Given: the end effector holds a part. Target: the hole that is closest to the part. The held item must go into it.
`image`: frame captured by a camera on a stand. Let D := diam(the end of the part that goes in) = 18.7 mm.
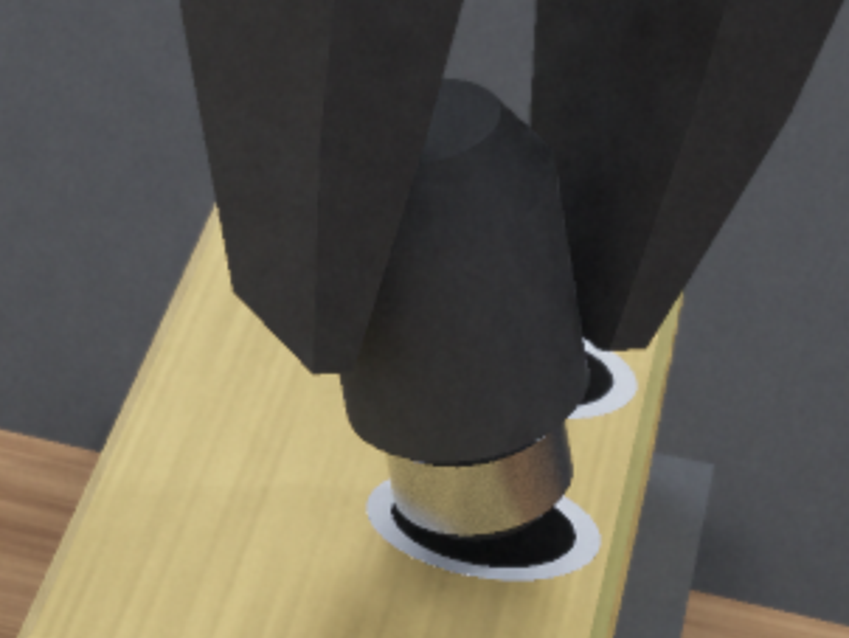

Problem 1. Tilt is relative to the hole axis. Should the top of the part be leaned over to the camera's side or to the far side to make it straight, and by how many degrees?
To the far side, 10 degrees.
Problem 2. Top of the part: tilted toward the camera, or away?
Toward
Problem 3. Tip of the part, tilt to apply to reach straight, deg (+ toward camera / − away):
10°
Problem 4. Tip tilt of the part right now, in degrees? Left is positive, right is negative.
-16°
